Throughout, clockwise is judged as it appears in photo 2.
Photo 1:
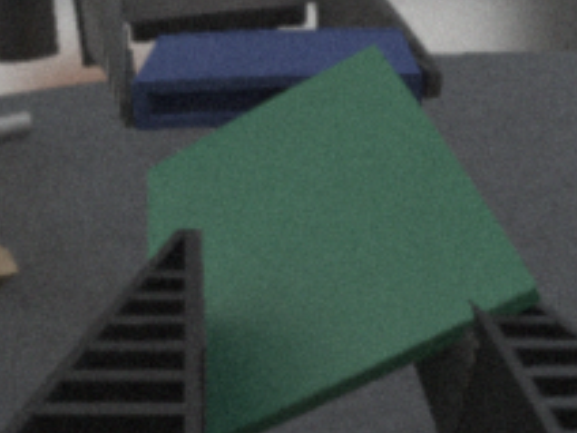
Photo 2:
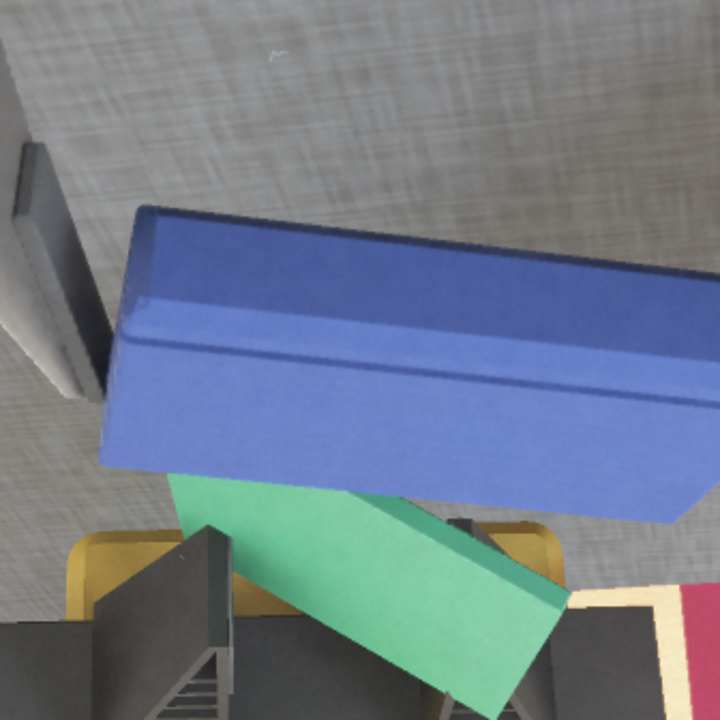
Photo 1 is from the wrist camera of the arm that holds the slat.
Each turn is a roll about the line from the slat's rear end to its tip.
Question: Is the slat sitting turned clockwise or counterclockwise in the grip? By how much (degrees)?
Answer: 32° clockwise
